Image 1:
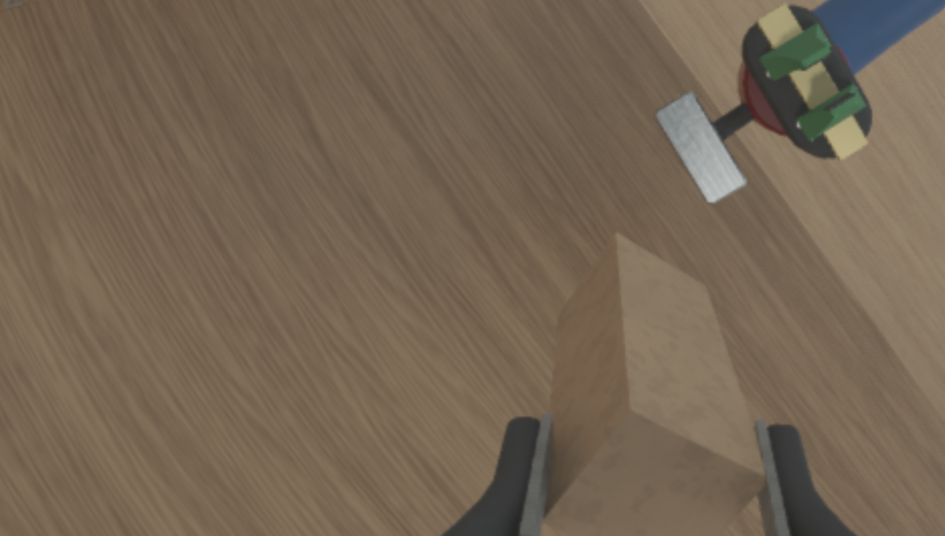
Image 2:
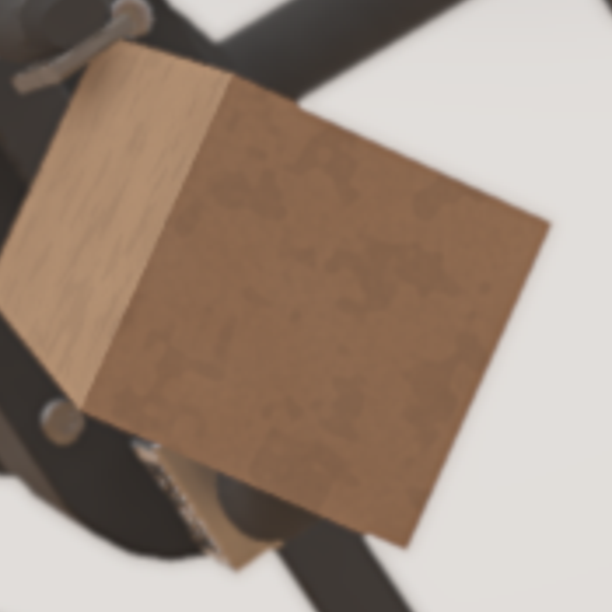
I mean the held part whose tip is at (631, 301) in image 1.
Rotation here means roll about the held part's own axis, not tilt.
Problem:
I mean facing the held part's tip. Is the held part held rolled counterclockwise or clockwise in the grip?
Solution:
counterclockwise
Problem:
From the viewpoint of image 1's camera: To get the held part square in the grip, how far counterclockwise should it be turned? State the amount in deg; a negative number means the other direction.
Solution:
32
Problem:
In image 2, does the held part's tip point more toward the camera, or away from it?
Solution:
toward
